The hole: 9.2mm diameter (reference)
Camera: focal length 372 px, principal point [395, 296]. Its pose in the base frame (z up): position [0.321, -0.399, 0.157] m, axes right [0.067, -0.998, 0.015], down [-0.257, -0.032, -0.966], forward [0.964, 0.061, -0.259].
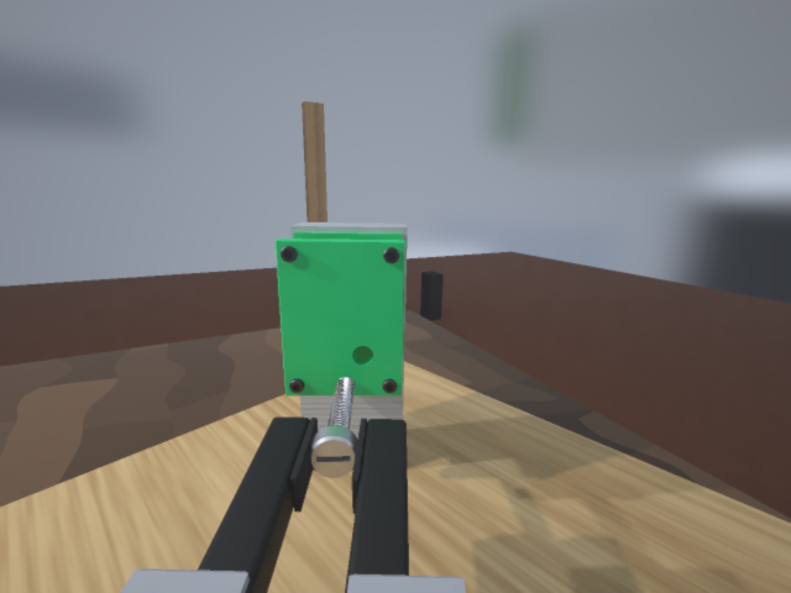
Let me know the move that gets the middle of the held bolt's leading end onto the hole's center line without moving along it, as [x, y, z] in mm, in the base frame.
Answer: [0.7, -7.5, 13.5]
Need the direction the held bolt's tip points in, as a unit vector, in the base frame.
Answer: [0.99, 0.12, -0.03]
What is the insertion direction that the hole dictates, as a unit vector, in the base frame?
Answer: [1.00, 0.09, 0.00]
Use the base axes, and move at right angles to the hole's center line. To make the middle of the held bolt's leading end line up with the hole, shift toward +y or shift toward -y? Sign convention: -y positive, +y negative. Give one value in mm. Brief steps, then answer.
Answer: Move to the right ≈ 5.0 mm, along [0.09, -0.98, -0.18]
Move further from the camera ≈ -14.6 mm, along [-0.02, 0.18, -0.98]
y: 5.0 × -0.98 + -14.6 × 0.18 = -7.5 mm
Answer: 7.5
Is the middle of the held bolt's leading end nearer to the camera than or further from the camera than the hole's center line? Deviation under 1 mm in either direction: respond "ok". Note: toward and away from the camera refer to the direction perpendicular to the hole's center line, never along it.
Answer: Further
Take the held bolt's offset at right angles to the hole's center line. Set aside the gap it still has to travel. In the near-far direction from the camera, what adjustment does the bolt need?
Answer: Move it nearer the camera.
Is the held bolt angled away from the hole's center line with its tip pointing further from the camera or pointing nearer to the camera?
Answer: Further
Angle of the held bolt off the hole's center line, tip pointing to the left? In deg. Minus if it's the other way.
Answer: 1
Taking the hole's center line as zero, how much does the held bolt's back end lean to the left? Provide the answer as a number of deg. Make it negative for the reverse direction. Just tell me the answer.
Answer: -1
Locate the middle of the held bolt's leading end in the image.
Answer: [345, 384]
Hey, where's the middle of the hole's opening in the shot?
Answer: [362, 355]
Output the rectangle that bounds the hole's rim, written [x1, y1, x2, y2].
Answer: [352, 346, 373, 365]
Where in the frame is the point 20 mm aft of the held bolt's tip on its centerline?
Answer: [341, 408]
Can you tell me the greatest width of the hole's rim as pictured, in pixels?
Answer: 21
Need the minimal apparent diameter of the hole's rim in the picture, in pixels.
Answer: 19
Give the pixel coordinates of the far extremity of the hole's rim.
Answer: [361, 365]
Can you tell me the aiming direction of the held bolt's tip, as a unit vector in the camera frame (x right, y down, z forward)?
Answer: [-0.05, -0.23, 0.97]
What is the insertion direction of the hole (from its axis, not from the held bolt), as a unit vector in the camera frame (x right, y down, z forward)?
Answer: [-0.02, -0.26, 0.97]
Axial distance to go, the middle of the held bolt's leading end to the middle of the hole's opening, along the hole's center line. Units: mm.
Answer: 1.2 mm
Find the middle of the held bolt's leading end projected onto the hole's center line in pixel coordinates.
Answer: [362, 356]
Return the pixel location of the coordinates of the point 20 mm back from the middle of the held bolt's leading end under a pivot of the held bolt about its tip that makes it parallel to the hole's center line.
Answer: [340, 410]
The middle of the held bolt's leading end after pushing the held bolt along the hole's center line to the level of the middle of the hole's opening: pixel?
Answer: [346, 383]
